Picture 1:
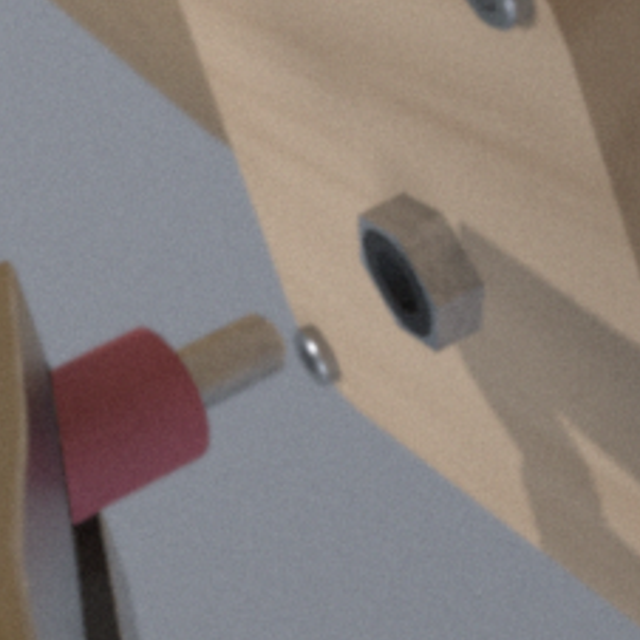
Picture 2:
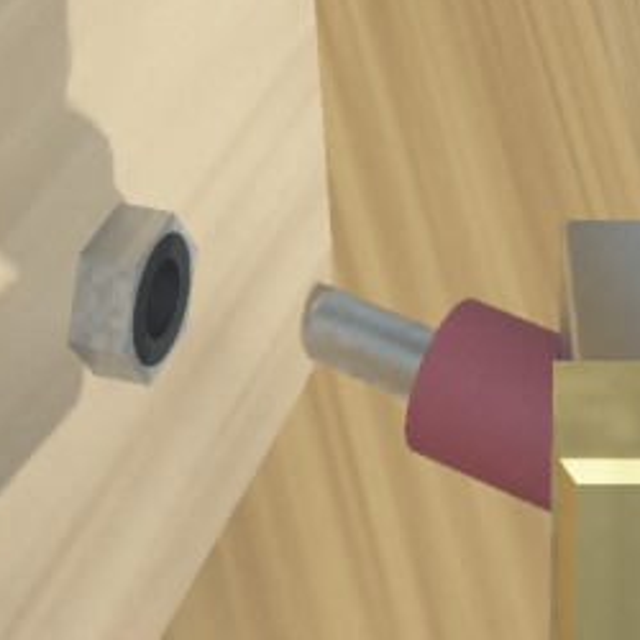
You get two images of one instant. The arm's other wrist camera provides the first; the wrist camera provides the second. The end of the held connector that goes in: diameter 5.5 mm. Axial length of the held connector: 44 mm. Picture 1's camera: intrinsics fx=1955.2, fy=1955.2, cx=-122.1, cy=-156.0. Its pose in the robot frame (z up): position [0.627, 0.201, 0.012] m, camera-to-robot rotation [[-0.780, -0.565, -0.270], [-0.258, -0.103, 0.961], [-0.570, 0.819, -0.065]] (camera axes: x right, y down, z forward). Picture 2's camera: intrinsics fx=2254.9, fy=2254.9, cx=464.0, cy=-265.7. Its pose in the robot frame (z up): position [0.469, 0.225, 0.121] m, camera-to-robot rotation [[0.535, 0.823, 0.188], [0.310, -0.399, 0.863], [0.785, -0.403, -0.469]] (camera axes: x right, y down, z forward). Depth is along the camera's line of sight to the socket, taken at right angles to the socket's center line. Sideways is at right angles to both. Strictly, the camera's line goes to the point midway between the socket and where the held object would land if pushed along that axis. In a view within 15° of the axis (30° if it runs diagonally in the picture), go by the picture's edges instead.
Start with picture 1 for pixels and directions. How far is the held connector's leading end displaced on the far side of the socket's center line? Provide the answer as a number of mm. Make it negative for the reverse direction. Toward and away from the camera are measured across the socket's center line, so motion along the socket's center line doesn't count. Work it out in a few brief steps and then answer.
Picture 1: tip at (271, 339), socket at (397, 282)
Picture 2: tip at (315, 319), socket at (162, 299)
Let g be the gap along the axis, d the offset away from picture 1's camera, and s the offset downward in picture 1
s ≈ -0.6 mm
In picture 1 it looks 11.7 mm out along the axis: 0.94 g + 0.33 d = 11.7
In picture 2 it looks -0.6 mm across the axis (down is positive): -0.94 d - 0.33 s = -0.6
Solving: g = 12.1 mm, d = 0.8 mm
=> +0.8

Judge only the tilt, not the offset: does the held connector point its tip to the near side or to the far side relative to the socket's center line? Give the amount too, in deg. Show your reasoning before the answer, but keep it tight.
If it were straight, the held connector would be seen about 74° from end-on
It's seen about 63° from end-on
Its tail end leans 74 - 63 = 11° to the near side, so its tip points to the far side
=> Far side, 11 degrees

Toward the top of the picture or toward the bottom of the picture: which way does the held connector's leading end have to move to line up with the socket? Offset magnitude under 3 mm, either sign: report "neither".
neither
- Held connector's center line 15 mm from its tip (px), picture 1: (128, 412)
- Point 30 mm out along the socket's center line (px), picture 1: (93, 439)
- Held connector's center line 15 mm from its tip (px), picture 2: (493, 395)
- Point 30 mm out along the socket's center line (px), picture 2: (542, 370)
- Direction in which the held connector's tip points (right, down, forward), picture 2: [-0.88, -0.26, 0.40]
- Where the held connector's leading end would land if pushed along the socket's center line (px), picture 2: (168, 291)
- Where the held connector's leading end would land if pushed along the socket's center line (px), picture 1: (390, 278)
